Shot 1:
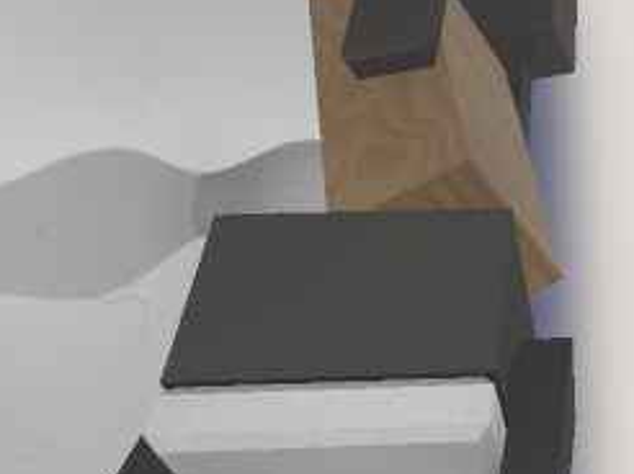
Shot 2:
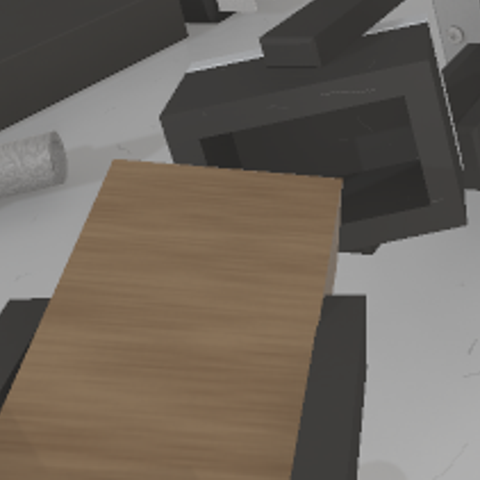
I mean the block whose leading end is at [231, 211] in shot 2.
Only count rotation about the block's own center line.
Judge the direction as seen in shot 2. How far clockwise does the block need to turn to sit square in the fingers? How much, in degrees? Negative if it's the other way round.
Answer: -5
